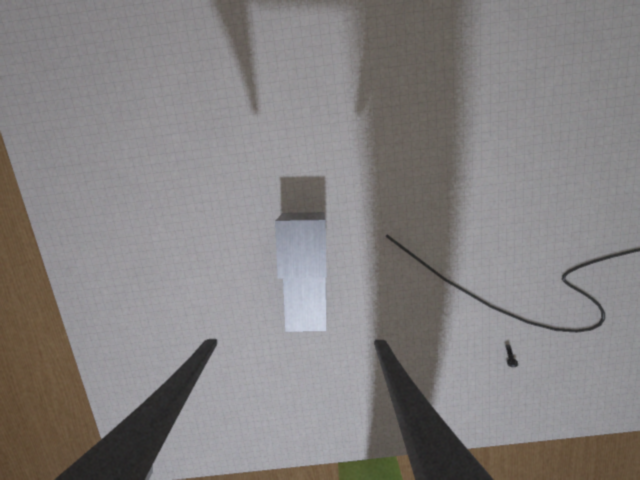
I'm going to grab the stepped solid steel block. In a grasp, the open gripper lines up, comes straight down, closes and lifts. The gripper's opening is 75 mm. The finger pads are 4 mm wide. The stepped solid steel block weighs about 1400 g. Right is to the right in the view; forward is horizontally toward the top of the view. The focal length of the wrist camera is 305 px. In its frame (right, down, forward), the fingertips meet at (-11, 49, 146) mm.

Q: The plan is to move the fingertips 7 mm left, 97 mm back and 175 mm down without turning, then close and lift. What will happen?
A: The fingers miss it, and close on air.

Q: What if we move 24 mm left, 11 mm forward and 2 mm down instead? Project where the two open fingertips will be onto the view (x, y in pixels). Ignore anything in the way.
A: (167, 318) and (324, 319)

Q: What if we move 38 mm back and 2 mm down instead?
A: (224, 407) and (370, 407)

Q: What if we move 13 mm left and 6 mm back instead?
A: (191, 352) and (347, 353)

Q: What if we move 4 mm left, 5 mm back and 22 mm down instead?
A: (222, 328) and (358, 329)

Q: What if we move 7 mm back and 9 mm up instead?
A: (212, 365) and (376, 366)

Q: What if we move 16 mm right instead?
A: (251, 341) and (407, 342)

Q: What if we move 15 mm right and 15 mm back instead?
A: (250, 369) and (403, 370)

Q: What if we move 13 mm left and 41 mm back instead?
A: (197, 414) and (345, 415)
